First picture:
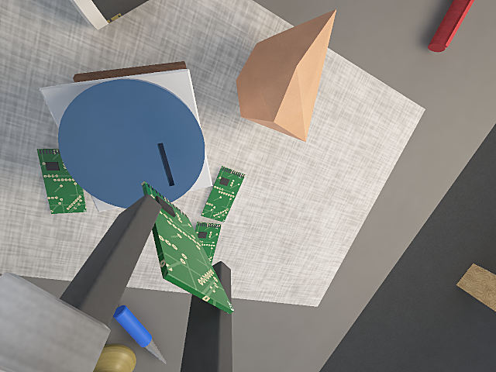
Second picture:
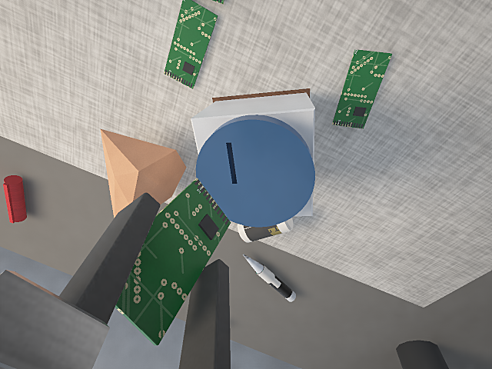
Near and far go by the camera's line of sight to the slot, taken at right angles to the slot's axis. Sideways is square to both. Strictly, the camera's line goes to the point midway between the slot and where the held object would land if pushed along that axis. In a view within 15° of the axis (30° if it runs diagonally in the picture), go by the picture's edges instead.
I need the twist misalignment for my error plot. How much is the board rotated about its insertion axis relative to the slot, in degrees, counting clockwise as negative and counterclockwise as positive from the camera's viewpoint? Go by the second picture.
29°
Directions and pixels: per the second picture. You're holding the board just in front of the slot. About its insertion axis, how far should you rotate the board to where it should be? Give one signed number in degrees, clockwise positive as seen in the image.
+29°
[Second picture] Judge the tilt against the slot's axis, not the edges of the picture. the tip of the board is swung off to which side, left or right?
right
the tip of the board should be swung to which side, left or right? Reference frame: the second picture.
left
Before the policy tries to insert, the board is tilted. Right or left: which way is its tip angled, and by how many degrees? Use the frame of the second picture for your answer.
Right, 9 degrees
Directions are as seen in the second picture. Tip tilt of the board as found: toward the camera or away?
As found, the tip is tilted 4° toward the camera.
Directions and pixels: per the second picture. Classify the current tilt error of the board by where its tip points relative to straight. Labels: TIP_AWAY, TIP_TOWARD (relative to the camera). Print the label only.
TIP_TOWARD
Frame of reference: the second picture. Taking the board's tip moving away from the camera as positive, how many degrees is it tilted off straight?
-4°
